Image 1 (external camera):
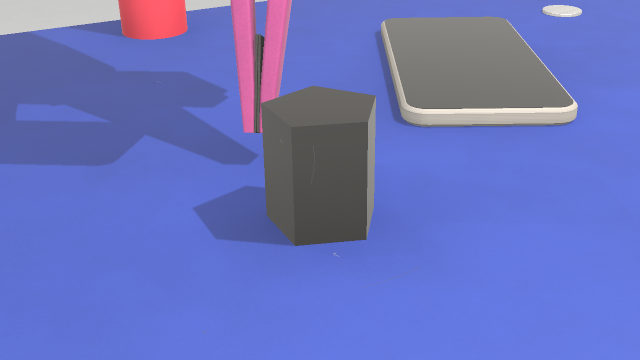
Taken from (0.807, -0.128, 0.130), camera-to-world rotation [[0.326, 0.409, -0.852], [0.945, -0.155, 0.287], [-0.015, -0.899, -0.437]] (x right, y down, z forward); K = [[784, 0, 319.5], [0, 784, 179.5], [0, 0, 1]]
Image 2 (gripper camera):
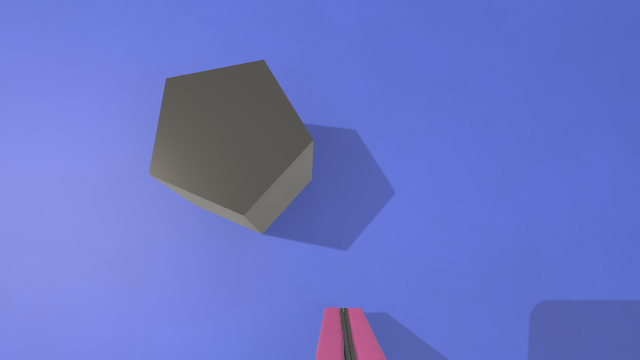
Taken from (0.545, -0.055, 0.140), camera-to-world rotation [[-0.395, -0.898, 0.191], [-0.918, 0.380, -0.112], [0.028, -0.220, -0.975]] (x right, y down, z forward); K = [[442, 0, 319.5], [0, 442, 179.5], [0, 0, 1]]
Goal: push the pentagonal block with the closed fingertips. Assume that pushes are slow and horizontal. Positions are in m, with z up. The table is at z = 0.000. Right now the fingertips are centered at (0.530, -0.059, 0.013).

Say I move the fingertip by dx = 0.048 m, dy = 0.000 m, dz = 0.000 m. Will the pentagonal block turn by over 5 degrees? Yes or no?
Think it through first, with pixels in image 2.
The push goes from (342, 327) to (278, 170).
In image 2, it goes mostly up.
The center of mass is at (240, 156). Projected to the push's height, it's at (244, 163).
The push's line passes right of the center of mass.
Pushing up, right of the center of mass, turns it counterclockwise.
Answer: Yes
